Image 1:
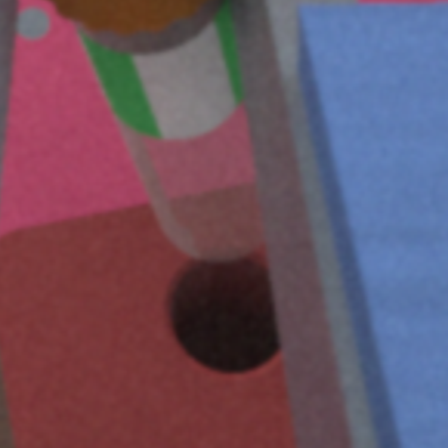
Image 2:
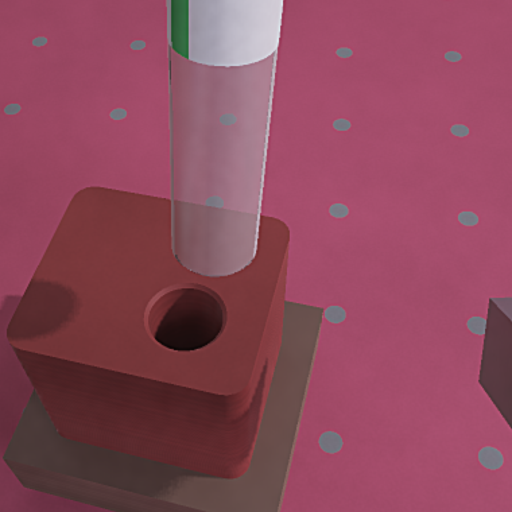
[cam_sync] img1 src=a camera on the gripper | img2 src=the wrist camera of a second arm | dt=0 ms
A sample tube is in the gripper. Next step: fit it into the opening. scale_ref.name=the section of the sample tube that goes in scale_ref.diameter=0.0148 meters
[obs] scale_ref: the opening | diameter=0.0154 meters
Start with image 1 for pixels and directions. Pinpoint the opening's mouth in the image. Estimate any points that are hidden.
(230, 311)

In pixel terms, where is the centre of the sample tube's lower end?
(219, 202)

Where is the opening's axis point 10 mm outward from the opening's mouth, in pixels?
(234, 288)

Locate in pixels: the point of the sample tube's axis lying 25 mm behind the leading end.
(192, 122)

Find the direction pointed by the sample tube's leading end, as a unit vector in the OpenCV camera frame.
[0.19, 0.52, 0.83]

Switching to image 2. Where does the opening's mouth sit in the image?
(185, 316)

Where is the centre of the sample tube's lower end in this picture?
(213, 249)

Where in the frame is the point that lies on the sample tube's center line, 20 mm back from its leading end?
(218, 154)

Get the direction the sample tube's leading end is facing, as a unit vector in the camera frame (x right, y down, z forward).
[-0.02, 0.65, 0.76]

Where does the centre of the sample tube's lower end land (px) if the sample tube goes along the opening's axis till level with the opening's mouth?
(218, 320)

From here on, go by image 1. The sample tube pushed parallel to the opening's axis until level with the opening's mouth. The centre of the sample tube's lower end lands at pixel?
(212, 261)

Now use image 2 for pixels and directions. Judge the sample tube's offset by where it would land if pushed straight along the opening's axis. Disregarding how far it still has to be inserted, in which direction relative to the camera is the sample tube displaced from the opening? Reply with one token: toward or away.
toward

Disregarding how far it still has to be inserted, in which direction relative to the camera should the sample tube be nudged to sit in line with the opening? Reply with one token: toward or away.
away

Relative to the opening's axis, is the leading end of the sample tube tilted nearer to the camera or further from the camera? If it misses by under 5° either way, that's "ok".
nearer

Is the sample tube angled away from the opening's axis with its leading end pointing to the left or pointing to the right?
left

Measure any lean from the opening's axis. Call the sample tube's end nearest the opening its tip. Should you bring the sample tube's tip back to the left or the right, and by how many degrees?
The right, 5°

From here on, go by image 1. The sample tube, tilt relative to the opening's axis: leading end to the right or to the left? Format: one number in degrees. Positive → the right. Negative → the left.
9

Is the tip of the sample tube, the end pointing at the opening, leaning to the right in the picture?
Yes
